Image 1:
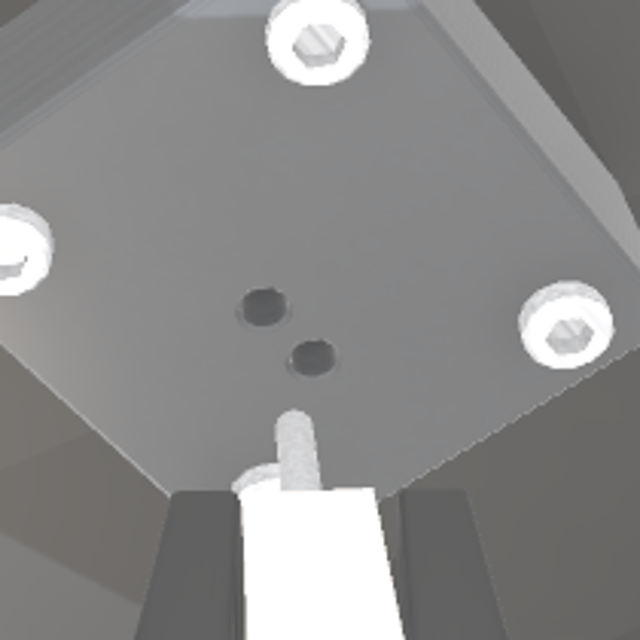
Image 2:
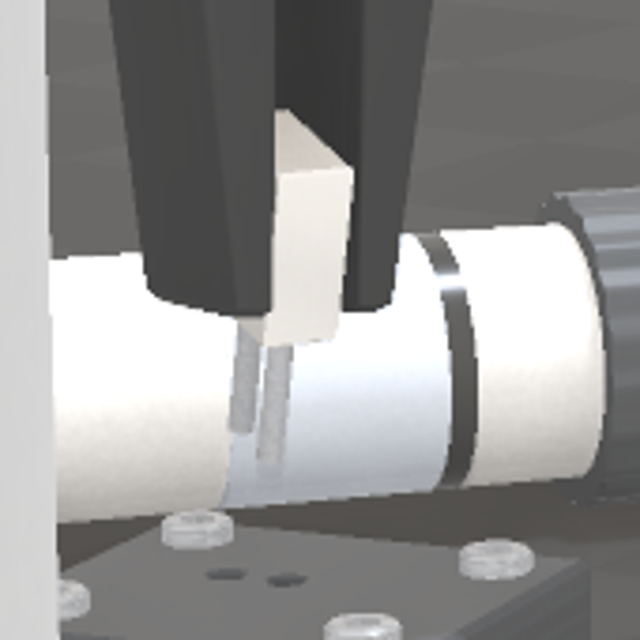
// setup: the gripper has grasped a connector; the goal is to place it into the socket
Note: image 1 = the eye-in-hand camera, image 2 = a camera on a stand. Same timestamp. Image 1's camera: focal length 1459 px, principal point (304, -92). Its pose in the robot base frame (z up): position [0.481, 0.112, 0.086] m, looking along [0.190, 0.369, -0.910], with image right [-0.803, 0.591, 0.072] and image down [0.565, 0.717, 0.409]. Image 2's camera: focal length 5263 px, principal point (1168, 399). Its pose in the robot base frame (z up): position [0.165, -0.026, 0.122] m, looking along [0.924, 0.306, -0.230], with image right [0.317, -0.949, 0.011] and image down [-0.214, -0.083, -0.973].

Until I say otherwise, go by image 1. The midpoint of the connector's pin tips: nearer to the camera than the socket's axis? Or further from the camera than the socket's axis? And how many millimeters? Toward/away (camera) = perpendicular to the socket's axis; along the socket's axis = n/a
Further, 0.2 mm
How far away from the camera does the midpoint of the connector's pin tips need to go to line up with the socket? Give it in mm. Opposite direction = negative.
-0.2
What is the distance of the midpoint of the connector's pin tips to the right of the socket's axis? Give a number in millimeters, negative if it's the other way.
-0.4
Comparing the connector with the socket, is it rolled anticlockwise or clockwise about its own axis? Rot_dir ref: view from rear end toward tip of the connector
Clockwise
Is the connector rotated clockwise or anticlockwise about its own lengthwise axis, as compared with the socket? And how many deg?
Clockwise, 36°
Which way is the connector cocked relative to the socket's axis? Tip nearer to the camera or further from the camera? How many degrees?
Further, 15°
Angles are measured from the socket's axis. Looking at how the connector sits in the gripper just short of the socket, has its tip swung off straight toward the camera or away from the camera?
Its tip has swung 15° away from the camera.
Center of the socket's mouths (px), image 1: (289, 336)
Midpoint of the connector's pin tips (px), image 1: (294, 470)
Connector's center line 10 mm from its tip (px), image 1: (307, 584)
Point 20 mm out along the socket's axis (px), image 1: (315, 615)
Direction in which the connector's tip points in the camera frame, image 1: [-0.07, -0.16, 0.98]
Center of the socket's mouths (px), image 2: (256, 577)
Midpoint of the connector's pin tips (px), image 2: (255, 443)
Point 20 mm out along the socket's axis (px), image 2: (248, 323)
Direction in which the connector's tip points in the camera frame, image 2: [-0.16, 0.89, 0.42]
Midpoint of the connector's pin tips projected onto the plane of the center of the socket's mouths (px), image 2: (259, 576)
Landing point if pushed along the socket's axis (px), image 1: (283, 339)
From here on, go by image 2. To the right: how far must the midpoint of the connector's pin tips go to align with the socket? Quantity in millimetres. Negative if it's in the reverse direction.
-0.2
